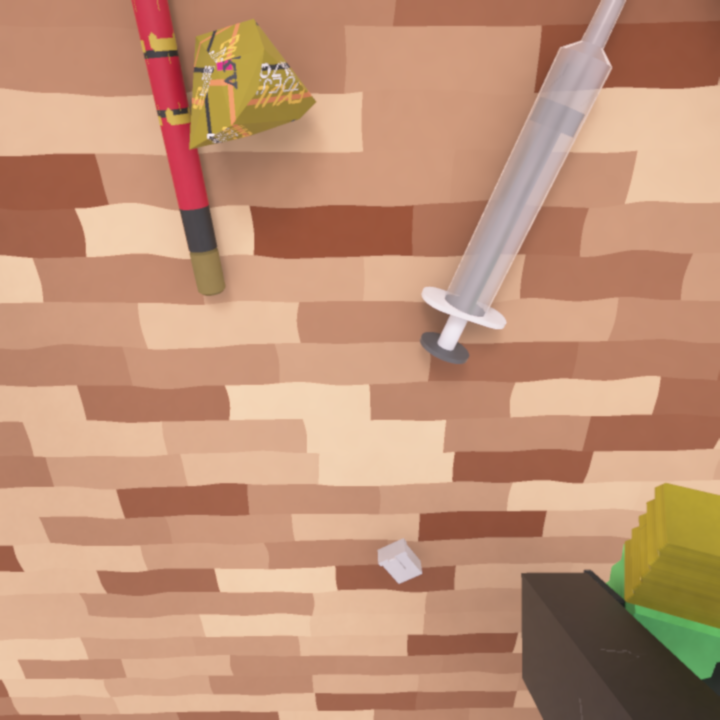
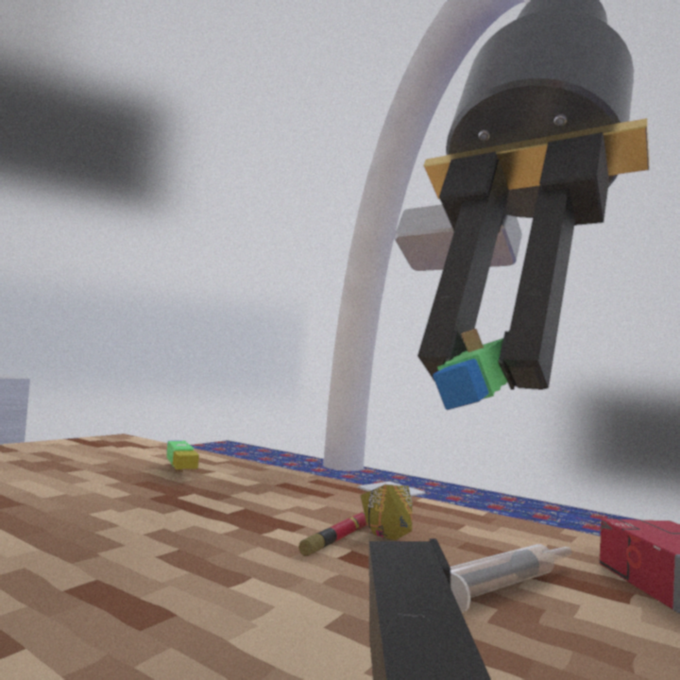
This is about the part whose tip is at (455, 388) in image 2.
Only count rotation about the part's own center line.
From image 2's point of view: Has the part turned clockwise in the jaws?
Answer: No

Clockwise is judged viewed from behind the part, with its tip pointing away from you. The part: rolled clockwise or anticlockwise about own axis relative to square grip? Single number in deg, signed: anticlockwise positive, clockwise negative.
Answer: -19

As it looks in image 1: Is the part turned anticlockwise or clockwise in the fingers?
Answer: Clockwise

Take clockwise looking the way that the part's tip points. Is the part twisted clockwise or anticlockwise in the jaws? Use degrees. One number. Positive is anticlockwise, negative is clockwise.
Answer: -19
